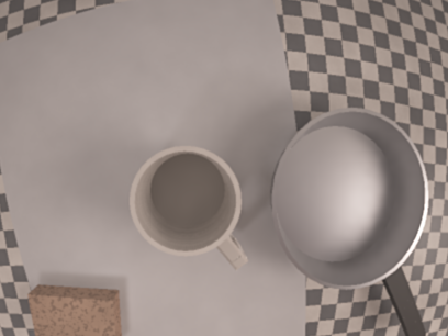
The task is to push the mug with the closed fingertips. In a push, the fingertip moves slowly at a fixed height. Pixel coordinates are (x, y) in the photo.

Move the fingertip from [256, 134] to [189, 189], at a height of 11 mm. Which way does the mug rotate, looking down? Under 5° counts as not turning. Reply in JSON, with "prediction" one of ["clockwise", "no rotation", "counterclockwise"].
{"prediction": "counterclockwise"}
